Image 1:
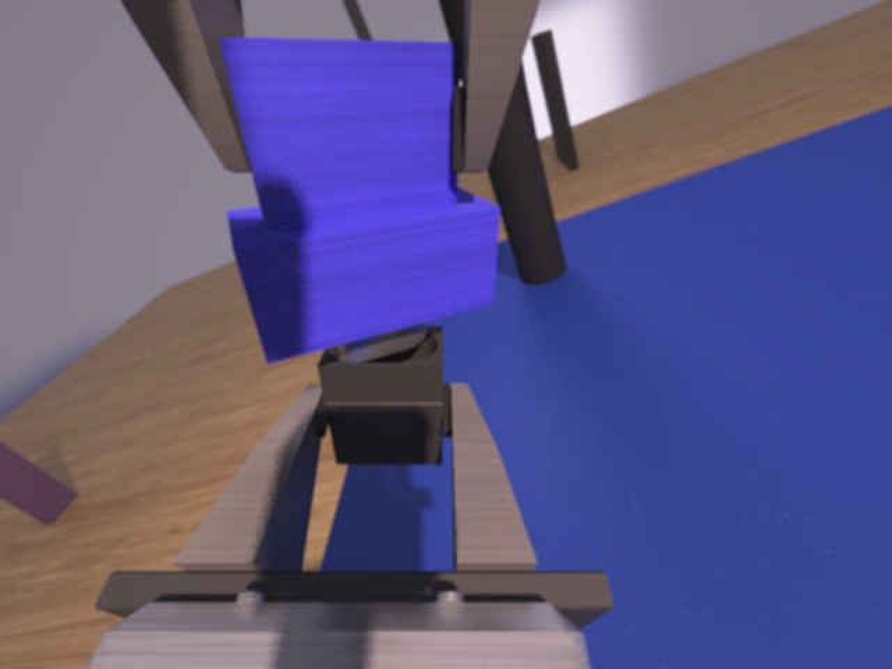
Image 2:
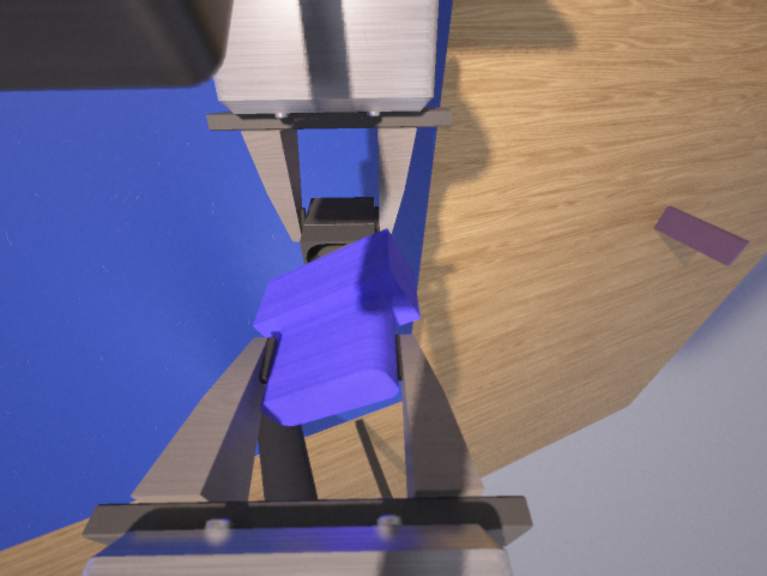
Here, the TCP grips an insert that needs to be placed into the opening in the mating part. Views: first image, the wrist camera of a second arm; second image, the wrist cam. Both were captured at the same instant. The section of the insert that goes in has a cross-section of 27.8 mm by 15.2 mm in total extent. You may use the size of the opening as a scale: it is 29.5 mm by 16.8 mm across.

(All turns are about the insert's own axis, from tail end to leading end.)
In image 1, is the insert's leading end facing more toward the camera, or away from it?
away
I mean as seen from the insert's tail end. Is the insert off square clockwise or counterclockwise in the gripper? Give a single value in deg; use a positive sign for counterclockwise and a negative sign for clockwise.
27
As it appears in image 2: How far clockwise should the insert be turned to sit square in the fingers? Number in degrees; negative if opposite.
27
